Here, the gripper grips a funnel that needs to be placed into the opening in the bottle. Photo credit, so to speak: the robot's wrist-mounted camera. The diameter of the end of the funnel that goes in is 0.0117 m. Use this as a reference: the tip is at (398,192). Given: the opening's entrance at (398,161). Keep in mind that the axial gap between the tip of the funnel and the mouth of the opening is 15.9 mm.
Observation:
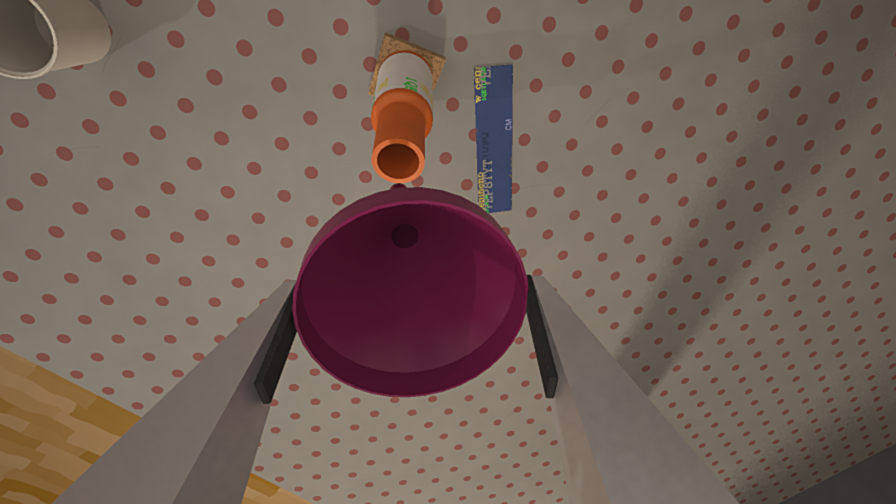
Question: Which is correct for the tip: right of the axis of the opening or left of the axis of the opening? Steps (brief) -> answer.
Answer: Tip at (398,192), opening at (398,161)
Gap along the axis ≈ 15.9 mm
Pushed straight in, it lands at (400,172)
Its miss has a component of 3.3 px right
Scale that way ≈ 2.04 px/mm
Offset = 3.3 / 2.04 = 1.6 mm
Answer: right
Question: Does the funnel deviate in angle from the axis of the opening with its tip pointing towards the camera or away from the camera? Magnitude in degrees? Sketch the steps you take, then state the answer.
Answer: If it were straight, the funnel would be seen about 39° from end-on
It's seen about 19° from end-on
Its back end leans 39 - 19 = 20° towards the camera, so its tip points away from the camera
Answer: away, 20°
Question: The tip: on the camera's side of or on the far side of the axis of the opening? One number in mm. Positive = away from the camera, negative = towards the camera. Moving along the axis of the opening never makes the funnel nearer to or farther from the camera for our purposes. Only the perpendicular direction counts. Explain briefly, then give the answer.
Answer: Tip at (398,192), opening at (398,161)
Gap along the axis ≈ 15.9 mm
Pushed straight in, it lands at (400,172)
Its miss has a component of 10.3 px away from the camera
Scale that way ≈ 1.67 px/mm
Offset = 10.3 / 1.67 = 6.2 mm
Answer: 6.2
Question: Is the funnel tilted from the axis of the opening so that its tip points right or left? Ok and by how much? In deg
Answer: left, 4°
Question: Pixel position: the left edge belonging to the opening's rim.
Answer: (376,159)
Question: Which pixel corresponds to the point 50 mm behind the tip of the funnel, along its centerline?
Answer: (405,237)
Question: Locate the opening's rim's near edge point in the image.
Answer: (399,143)
